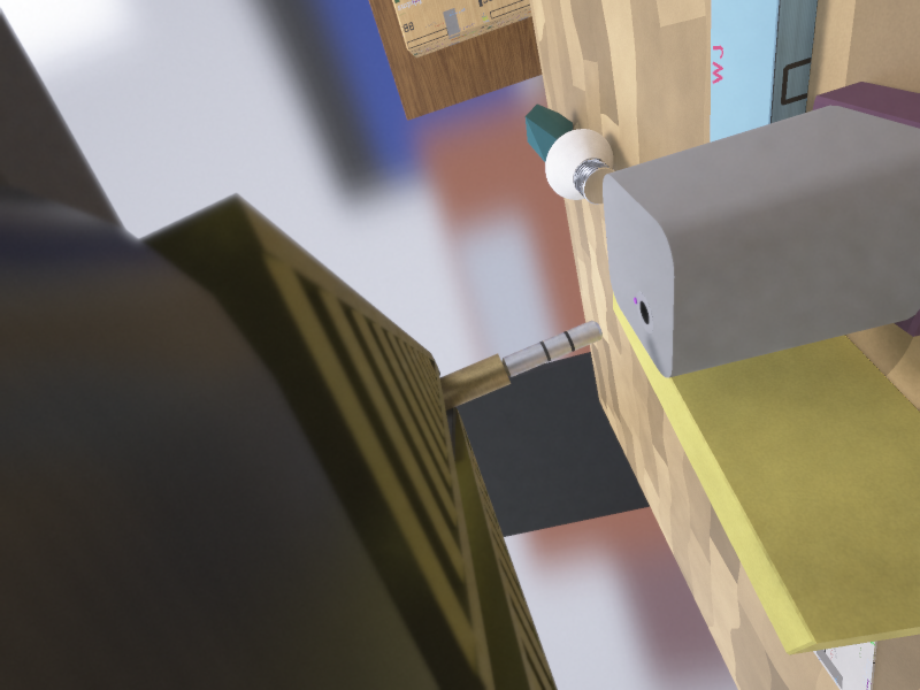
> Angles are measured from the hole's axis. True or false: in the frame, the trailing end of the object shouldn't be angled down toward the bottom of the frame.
True
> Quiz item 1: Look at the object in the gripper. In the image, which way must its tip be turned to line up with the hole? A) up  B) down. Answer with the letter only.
B
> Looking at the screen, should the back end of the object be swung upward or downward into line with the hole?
upward
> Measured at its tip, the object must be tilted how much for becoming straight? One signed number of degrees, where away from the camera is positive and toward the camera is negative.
-3°
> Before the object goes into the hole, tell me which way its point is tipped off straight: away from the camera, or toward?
Away
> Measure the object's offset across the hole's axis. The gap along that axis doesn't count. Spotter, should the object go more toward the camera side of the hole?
Yes
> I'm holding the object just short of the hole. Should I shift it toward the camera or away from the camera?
I should shift it toward the camera.
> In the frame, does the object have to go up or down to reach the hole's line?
It has to go up in the frame.
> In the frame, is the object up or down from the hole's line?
It's down from the line in the frame.
